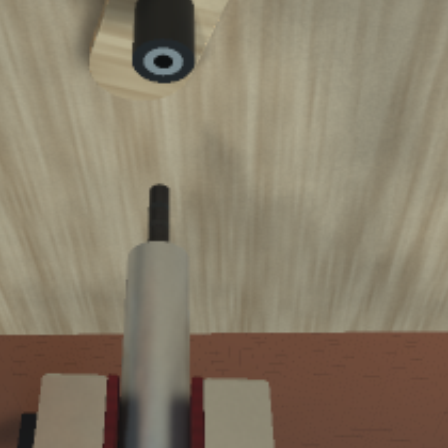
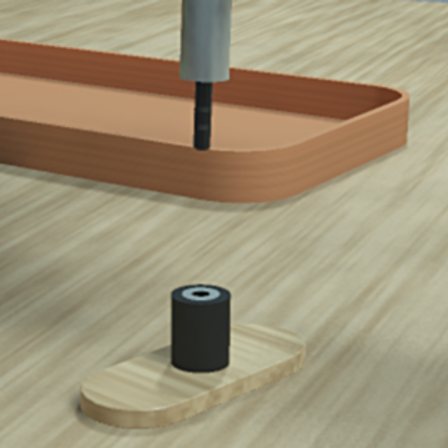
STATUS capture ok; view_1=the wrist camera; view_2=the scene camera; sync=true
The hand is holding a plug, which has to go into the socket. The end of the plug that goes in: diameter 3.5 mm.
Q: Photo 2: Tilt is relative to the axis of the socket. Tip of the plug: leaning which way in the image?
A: Left

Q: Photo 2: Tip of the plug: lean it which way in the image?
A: Right

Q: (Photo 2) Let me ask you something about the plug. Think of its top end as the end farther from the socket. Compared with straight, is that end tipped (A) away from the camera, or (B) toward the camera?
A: A

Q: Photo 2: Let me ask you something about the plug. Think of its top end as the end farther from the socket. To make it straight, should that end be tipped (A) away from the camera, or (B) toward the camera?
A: B

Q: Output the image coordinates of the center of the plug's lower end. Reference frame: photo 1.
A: (159, 188)

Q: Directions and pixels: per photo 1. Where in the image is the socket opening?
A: (163, 61)

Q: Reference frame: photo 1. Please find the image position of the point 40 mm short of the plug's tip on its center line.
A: (154, 424)

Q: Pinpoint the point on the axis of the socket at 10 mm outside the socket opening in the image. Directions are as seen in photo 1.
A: (162, 100)

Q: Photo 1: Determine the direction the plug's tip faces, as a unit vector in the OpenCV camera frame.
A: [0.03, -0.70, 0.72]

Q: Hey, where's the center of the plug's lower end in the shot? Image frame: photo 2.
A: (201, 149)

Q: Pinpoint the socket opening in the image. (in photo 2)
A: (200, 294)

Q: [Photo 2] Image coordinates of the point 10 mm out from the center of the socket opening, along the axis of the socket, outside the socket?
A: (201, 247)

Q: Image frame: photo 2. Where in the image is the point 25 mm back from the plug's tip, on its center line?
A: (206, 20)

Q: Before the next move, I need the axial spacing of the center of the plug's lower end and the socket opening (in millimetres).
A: 30.0 mm

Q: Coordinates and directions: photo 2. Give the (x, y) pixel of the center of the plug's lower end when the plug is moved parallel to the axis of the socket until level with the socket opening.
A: (200, 293)

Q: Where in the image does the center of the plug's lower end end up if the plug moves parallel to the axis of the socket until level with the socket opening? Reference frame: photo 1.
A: (162, 61)

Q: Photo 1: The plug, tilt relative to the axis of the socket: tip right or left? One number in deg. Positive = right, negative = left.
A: 0
